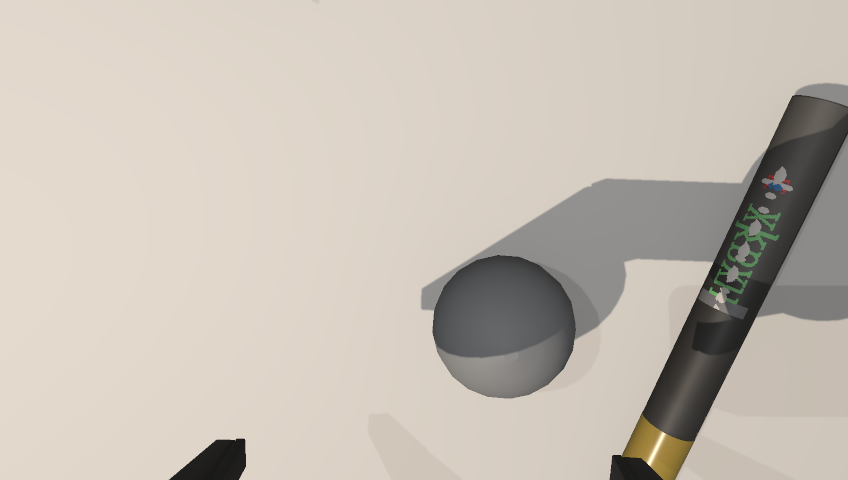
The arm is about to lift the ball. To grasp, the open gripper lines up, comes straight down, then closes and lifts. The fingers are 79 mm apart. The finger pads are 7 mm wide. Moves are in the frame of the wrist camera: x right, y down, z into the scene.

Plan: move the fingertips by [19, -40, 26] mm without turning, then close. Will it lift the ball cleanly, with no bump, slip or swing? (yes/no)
no

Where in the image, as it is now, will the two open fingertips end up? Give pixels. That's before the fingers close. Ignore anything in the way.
[349, 264] and [654, 276]

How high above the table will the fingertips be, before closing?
24 mm

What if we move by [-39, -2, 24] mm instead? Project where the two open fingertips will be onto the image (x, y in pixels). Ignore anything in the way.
[122, 410] and [427, 423]

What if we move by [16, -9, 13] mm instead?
[329, 394] and [660, 408]

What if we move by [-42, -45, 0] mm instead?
[51, 243] and [413, 257]

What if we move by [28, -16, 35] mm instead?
[383, 349] and [671, 360]
